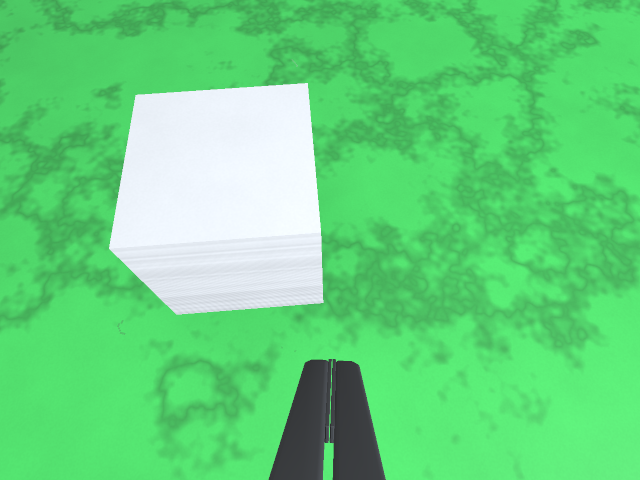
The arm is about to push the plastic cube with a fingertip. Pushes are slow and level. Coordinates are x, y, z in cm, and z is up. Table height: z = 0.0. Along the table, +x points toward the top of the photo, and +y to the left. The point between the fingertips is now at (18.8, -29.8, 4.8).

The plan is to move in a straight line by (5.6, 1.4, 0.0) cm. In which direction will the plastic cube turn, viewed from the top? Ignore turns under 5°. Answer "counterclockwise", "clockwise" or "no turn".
counterclockwise
